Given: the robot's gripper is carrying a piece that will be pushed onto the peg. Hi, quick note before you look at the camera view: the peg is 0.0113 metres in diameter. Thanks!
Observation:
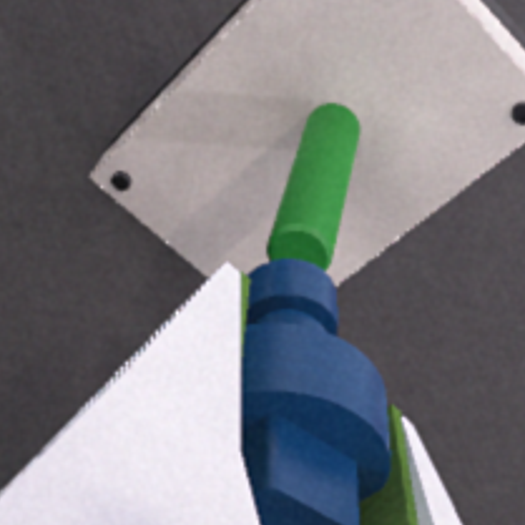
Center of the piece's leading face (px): [287, 294]
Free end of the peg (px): [298, 255]
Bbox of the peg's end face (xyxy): [270, 230, 327, 279]
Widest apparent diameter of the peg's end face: 57 px
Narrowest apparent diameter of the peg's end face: 48 px
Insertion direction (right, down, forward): [0.16, -0.63, 0.76]
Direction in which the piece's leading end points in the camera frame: [0.02, -0.73, 0.68]
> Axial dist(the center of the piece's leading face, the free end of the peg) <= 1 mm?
No
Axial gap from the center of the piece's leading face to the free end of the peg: 11.5 mm
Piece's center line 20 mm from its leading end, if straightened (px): [266, 375]
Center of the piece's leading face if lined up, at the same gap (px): [288, 294]
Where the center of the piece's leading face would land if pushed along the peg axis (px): [298, 255]
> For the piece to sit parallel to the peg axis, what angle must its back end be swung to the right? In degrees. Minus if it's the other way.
-10
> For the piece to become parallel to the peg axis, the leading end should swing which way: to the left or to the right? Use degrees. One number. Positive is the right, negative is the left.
10
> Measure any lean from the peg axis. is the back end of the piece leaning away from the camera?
yes
